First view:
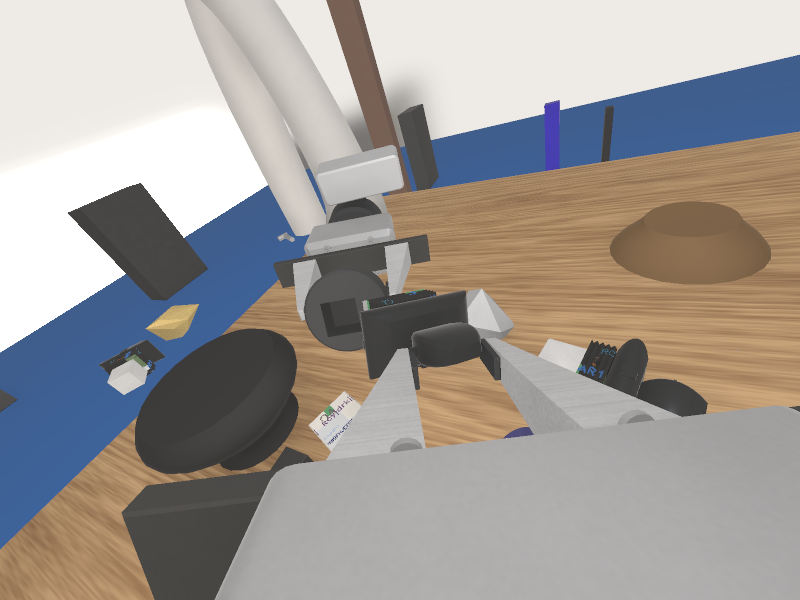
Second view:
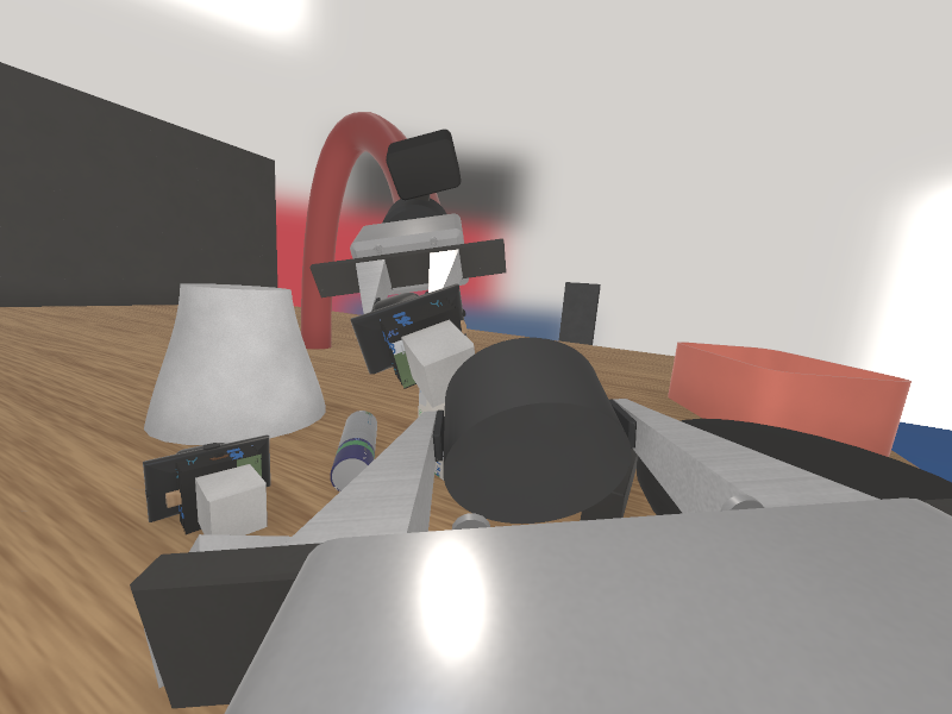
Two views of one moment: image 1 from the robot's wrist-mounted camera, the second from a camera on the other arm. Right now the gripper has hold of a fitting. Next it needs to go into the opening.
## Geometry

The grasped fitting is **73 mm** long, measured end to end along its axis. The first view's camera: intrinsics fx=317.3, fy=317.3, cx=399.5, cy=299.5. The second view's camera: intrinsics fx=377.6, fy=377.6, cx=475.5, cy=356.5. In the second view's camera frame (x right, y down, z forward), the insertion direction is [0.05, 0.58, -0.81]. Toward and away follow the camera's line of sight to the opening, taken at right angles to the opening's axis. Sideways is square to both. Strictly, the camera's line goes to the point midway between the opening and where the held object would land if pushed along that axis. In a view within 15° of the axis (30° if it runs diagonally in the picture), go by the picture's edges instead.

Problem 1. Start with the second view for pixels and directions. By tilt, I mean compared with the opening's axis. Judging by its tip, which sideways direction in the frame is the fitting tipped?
Right

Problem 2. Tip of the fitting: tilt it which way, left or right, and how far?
25° to the left

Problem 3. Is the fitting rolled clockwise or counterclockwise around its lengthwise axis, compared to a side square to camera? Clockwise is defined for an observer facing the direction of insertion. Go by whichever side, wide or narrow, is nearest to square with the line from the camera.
counterclockwise

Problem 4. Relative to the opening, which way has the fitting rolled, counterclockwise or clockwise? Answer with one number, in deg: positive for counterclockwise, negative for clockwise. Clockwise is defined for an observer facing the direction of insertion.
-4
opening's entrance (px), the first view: x=341, y=317
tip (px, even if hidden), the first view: x=382, y=315
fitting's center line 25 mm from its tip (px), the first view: x=402, y=324
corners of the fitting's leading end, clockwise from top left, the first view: x=362, y=301, x=396, y=295, x=400, y=329, x=367, y=337
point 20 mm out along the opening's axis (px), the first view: x=334, y=327
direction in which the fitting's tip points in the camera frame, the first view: [-0.43, -0.12, 0.89]
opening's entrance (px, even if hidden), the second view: x=530, y=404
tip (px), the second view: x=453, y=377
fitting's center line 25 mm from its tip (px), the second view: x=427, y=345
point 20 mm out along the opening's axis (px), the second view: x=521, y=367
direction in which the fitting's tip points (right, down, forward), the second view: [0.47, 0.48, -0.74]
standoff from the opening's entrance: 15.8 mm
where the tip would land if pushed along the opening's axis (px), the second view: x=453, y=407
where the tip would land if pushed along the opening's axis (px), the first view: x=383, y=309
